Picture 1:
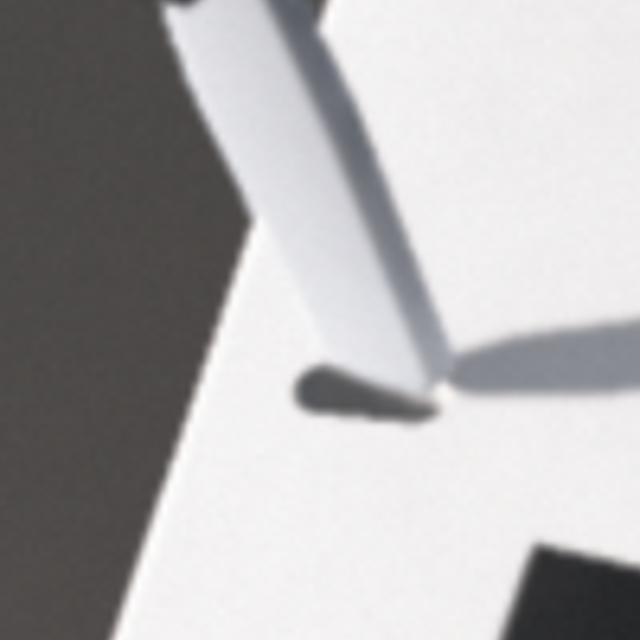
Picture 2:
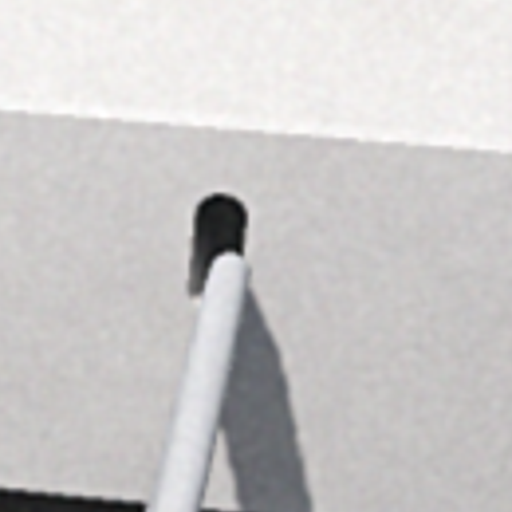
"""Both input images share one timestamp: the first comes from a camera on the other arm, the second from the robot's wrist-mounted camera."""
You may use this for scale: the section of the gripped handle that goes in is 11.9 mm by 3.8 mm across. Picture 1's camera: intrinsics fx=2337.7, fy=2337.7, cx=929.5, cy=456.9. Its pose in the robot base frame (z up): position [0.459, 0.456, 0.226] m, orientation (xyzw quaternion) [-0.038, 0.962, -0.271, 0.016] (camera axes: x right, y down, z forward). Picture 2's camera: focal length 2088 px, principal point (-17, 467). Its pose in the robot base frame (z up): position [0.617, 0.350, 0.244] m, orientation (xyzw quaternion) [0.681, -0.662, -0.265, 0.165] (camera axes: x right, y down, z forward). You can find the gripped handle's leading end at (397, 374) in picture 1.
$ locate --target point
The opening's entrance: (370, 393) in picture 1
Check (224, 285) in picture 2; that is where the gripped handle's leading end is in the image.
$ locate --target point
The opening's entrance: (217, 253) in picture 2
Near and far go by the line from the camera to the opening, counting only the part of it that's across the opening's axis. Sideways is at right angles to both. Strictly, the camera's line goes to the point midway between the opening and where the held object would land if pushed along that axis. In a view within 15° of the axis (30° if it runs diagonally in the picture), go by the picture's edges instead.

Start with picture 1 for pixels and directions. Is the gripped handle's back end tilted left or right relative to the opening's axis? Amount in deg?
2° left
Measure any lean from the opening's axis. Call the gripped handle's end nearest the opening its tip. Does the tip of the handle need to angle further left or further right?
Further left
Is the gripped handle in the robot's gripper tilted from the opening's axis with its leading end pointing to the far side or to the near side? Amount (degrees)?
3° to the far side
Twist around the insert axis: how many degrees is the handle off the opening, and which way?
11°, clockwise
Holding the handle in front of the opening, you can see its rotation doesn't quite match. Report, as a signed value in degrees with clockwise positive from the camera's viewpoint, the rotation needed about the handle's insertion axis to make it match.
-11 degrees
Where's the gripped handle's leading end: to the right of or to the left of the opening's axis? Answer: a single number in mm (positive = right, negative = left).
2.6
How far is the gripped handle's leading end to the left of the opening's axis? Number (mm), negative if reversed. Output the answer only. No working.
-2.6
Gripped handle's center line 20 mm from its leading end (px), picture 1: (338, 240)
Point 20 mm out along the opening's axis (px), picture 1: (313, 249)
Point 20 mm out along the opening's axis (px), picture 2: (205, 362)
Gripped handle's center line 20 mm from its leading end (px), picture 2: (199, 396)
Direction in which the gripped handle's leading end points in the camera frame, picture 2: [0.21, -0.57, 0.80]
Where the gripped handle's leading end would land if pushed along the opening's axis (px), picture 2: (225, 275)
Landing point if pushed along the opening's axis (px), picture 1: (401, 386)
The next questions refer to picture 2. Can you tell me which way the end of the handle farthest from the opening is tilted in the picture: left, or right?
Left
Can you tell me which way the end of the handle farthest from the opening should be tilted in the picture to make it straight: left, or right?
Right
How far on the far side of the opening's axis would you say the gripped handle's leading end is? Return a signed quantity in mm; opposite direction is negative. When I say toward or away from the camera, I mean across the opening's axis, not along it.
2.4
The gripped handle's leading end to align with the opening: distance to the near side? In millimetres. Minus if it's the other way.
2.4
